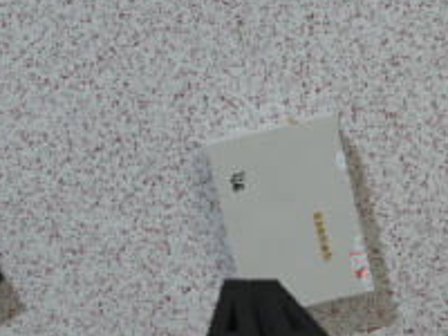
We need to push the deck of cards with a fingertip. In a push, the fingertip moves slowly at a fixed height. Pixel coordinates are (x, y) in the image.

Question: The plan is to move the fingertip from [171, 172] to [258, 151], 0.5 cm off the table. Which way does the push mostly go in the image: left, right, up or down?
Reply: right

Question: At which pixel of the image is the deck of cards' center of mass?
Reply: [288, 214]

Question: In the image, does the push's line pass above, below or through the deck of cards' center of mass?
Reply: Above it

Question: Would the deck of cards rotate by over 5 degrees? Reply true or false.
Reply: true
